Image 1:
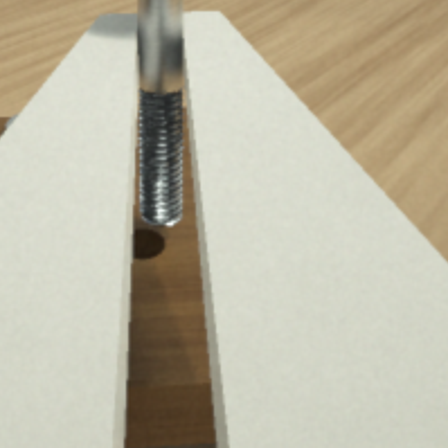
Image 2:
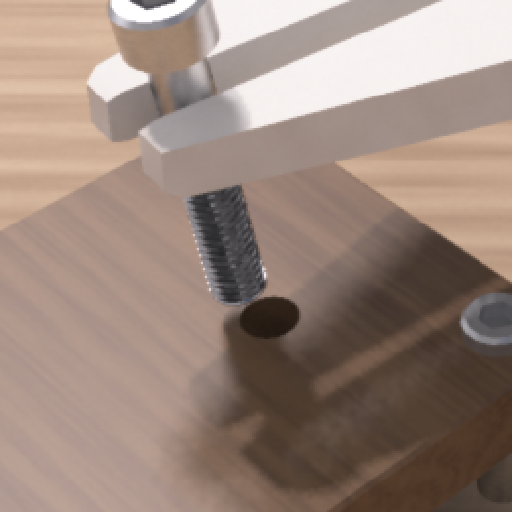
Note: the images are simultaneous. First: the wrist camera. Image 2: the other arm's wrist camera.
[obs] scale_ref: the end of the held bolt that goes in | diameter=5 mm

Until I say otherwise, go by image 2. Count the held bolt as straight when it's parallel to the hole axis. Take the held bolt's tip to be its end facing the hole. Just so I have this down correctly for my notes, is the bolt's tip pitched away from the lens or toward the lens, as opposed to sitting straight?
Away

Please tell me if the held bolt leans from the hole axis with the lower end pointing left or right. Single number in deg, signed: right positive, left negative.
5

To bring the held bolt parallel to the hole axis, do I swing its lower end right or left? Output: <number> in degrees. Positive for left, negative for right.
5

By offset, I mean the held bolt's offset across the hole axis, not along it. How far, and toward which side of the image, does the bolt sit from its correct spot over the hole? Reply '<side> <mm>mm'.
left 2.2mm

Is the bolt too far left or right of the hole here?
left

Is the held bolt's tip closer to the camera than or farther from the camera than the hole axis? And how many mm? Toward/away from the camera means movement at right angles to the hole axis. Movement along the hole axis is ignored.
farther, 1.3 mm
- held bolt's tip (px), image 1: [161, 215]
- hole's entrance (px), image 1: [142, 243]
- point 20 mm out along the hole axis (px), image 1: [137, 85]
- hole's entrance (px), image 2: [270, 317]
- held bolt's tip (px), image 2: [239, 287]
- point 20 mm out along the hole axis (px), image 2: [245, 133]
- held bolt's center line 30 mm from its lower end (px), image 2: [160, 8]
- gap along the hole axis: 2.8 mm
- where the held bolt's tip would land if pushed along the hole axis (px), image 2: [242, 311]
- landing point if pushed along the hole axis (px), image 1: [161, 235]

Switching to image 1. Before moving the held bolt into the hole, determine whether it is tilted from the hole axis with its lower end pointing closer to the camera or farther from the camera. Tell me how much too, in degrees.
closer, 6°

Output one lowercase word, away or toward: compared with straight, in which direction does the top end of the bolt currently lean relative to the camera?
away
